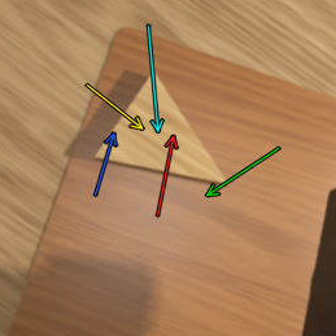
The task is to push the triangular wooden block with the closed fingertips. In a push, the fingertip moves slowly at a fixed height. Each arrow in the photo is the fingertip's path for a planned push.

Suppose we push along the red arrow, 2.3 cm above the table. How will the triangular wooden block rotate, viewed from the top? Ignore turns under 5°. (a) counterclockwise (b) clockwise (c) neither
a
